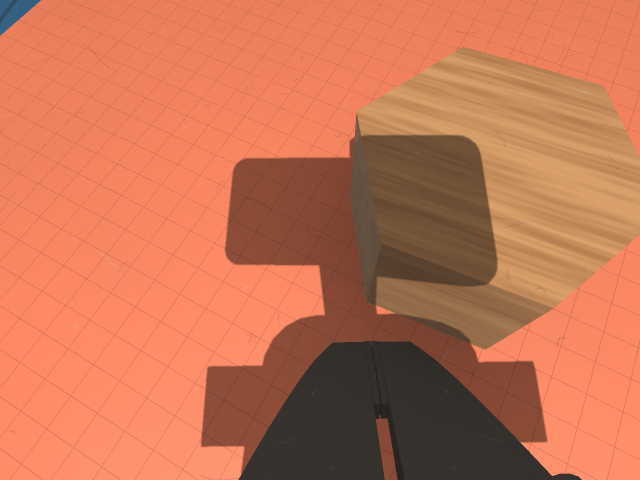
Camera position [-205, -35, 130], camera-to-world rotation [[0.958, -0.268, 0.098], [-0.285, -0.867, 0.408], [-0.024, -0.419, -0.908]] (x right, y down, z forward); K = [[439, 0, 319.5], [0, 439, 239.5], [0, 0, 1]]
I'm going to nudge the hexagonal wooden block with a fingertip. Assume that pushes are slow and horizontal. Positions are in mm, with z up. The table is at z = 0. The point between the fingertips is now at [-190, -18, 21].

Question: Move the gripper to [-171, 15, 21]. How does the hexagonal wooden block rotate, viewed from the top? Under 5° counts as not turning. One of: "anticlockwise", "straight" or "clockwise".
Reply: clockwise

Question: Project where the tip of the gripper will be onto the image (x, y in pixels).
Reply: [395, 213]

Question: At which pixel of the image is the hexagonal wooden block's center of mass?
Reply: [474, 203]

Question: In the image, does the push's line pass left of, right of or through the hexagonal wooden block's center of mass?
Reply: Left of it

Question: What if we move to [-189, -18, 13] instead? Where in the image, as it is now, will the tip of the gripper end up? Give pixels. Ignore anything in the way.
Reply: [371, 353]

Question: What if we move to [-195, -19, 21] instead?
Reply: [354, 359]

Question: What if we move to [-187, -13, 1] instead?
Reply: [368, 341]

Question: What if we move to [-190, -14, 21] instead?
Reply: [365, 332]

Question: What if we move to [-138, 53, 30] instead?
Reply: [457, 66]
